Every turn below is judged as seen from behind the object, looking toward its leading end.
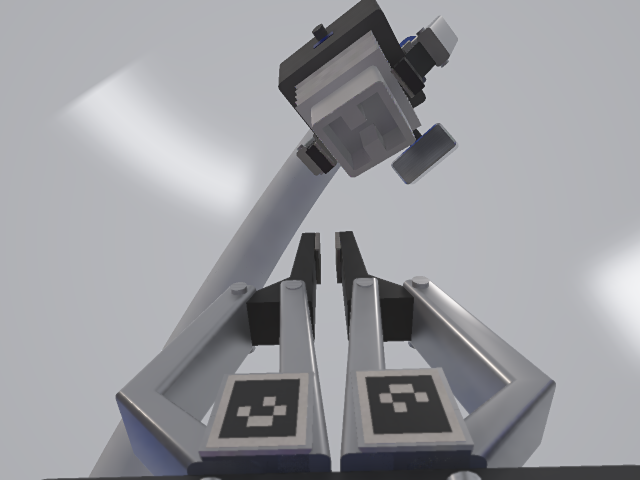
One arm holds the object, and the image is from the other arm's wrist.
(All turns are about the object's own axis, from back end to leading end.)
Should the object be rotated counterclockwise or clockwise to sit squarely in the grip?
Clockwise
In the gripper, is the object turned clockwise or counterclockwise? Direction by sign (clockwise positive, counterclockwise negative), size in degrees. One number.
-9
